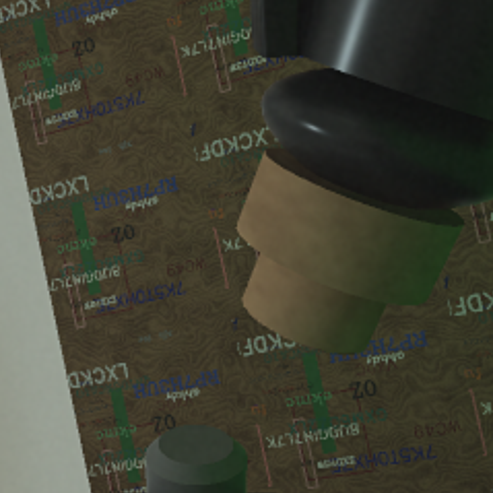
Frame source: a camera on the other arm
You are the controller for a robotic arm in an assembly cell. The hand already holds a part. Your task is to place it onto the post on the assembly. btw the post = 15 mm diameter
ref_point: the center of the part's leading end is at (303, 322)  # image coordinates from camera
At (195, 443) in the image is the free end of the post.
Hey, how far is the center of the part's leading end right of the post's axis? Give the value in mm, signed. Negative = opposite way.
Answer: 15.4

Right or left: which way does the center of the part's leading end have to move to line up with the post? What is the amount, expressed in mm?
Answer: 15.4 mm left

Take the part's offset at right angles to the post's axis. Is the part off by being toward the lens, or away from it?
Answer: Away from the lens, 11.7 mm.

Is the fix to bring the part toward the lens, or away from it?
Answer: Toward the lens, 11.7 mm.
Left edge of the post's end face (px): (158, 441)
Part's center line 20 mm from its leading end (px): (356, 199)
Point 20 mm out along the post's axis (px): (194, 318)
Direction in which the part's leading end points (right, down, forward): [-0.29, 0.89, 0.36]
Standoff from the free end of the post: 14.8 mm
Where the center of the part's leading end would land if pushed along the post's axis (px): (299, 409)
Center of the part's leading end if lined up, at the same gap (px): (195, 352)
